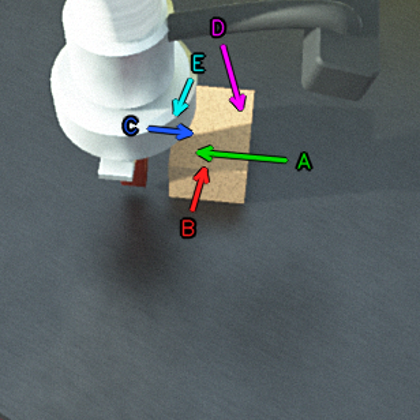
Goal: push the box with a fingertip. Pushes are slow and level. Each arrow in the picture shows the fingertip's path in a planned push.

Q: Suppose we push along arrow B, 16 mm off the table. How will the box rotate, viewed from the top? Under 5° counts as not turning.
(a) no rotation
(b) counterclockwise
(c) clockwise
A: a
